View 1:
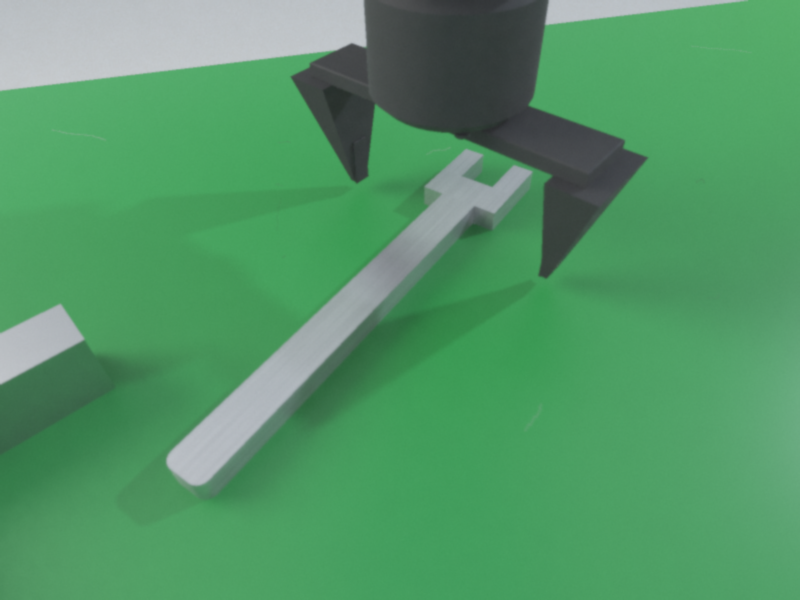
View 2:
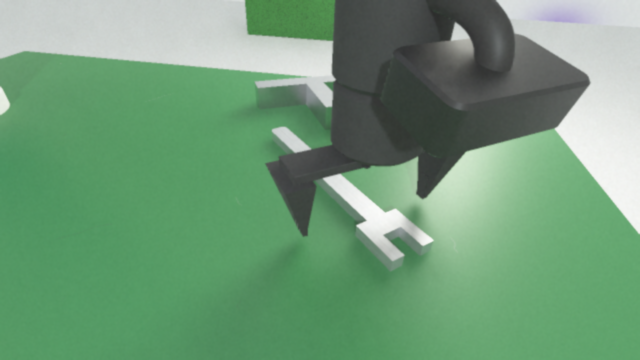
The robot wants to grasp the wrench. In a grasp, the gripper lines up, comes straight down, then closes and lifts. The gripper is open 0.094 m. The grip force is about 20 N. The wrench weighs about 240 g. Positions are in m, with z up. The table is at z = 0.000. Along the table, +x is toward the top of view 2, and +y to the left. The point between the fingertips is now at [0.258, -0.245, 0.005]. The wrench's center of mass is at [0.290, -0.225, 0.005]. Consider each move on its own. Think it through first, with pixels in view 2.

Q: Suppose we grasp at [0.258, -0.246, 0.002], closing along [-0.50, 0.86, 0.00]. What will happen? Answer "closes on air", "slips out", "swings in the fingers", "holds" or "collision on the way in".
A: Open fingertips: [310, 238] and [417, 196]
Their height above the table: 0.002 m
Way in: clear.
The fingers overlap it by 0.007 m from their tips.
Width at the pads: 0.015 m
Once gripped, the pads press on it head-on.
Weight: about 240 g
Center of mass: [336, 185], 0.039 m horizontally from the middle of where it's gripped
The pads can hold that.
Answer: holds

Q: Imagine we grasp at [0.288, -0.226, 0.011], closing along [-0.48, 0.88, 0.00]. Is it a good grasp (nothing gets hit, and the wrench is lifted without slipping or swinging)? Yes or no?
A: Open fingertips: [282, 197] and [387, 165]
Their height above the table: 0.011 m
Way in: clear.
Between the pads: nothing. They close 0.002 m short of it.
Answer: No

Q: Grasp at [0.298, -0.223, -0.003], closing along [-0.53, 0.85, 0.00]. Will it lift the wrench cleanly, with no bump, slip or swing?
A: Open fingertips: [281, 206] and [378, 171]
Their height above the table: -0.003 m
Way in: a finger hits the table at [381, 171].
Answer: No.

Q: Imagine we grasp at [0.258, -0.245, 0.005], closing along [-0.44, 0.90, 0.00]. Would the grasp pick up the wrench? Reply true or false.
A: Open fingertips: [305, 232] and [418, 196]
Their height above the table: 0.005 m
Way in: clear.
The fingers overlap it by 0.005 m from their tips.
Width at the pads: 0.016 m
Once gripped, the pads press on it about 5° from head-on.
Weight: about 240 g
Center of mass: [336, 185], 0.038 m horizontally from the middle of where it's gripped
The pads can hold that.
Answer: true

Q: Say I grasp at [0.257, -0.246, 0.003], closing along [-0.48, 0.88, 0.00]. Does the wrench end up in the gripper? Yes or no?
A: Open fingertips: [309, 236] and [418, 196]
Their height above the table: 0.003 m
Way in: clear.
The fingers overlap it by 0.006 m from their tips.
Width at the pads: 0.015 m
Once gripped, the pads press on it head-on.
Weight: about 240 g
Center of mass: [336, 185], 0.039 m horizontally from the middle of where it's gripped
The pads can hold that.
Answer: Yes

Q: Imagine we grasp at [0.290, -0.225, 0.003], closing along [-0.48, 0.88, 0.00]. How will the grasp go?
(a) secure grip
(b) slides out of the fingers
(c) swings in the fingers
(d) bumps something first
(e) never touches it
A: Open fingertips: [281, 204] and [385, 172]
Their height above the table: 0.003 m
Way in: clear.
The fingers overlap it by 0.006 m from their tips.
Width at the pads: 0.015 m
Once gripped, the pads press on it head-on.
Weight: about 240 g
Center of mass: [336, 185], 0.001 m horizontally from the middle of where it's gripped
The pads can hold that.
Answer: a

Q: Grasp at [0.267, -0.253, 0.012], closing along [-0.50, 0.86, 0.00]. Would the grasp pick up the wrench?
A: Open fingertips: [320, 217] and [425, 179]
Their height above the table: 0.012 m
Way in: clear.
Between the pads: nothing. They close 0.003 m short of it.
Answer: No

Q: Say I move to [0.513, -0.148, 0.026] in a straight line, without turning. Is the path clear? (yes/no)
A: Path of the gripper's tip: [366, 213] to [269, 65]
Height above the table: 0.005 m to 0.026 m
After 0.193 m, a finger hits the T-shaped steel piece at [328, 81].
Answer: no
